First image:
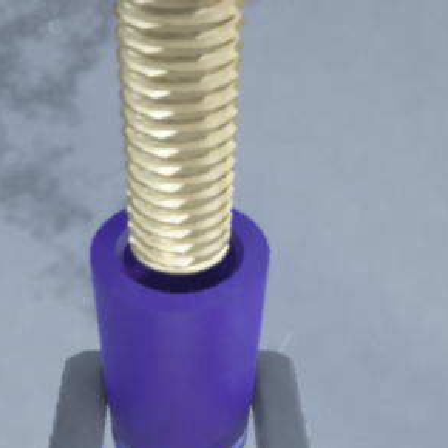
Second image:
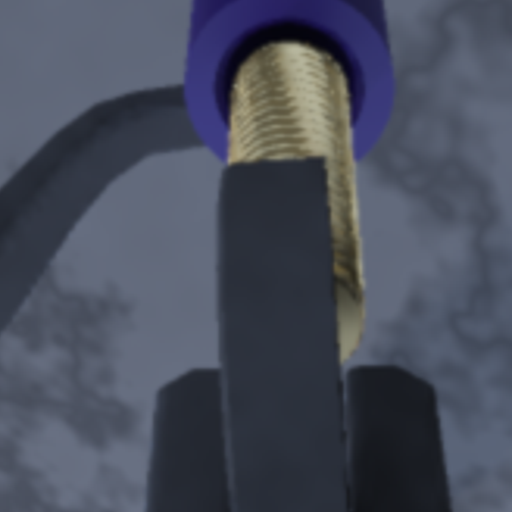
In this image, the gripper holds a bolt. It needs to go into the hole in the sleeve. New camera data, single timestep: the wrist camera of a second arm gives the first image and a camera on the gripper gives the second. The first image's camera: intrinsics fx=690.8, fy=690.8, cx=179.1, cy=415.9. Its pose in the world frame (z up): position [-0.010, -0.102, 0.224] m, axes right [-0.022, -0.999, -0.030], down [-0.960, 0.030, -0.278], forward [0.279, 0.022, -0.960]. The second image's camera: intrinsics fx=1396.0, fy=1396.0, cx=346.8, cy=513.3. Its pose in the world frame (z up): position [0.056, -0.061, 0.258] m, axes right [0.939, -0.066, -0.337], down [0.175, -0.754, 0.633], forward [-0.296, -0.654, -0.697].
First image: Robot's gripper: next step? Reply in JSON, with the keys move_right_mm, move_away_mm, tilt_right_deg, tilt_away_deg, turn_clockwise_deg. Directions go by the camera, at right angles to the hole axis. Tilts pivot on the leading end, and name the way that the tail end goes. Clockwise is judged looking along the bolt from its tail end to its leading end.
{"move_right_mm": 0.0, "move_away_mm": 0.0, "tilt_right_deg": 0, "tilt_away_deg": 0, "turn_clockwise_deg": 0}

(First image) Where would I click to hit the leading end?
[179, 243]

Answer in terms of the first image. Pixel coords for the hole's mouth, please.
[179, 249]

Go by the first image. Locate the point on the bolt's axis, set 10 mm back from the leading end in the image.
[179, 124]

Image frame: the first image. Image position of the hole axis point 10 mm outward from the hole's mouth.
[179, 132]

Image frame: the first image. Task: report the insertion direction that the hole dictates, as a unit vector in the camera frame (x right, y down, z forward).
[0.00, 0.62, 0.79]

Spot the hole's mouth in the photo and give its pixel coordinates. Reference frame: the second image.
[289, 90]

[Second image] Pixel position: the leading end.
[289, 94]

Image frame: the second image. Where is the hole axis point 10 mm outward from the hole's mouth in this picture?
[291, 163]

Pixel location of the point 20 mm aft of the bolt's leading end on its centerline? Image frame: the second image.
[292, 253]

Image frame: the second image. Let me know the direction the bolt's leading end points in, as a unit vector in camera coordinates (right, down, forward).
[-0.04, -0.68, 0.73]

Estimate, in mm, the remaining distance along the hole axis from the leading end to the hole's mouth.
1 mm

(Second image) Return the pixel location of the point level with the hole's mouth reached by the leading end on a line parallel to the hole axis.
[289, 90]

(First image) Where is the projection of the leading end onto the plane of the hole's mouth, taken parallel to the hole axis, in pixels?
[179, 249]
